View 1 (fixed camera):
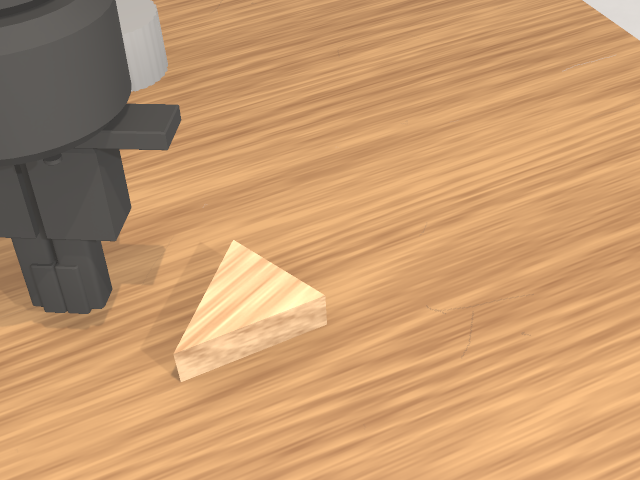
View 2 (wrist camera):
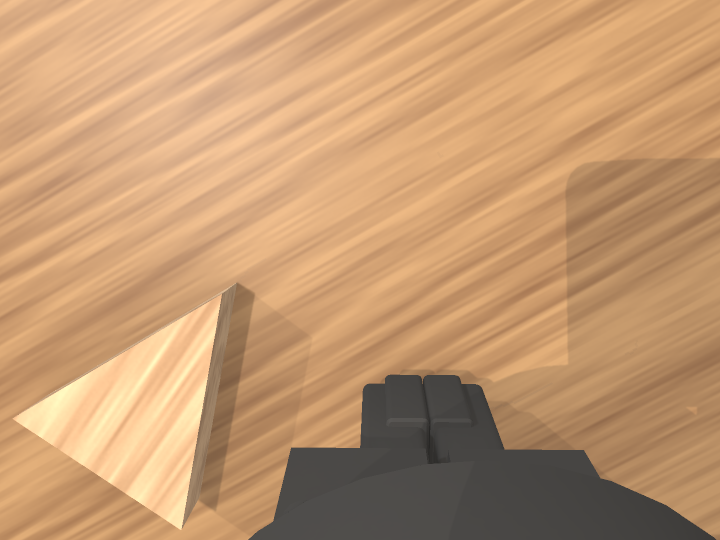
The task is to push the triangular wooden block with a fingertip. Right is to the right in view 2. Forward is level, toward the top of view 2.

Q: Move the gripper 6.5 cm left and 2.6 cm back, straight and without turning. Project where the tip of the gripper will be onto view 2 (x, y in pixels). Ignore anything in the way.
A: (125, 517)

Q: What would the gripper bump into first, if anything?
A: The triangular wooden block
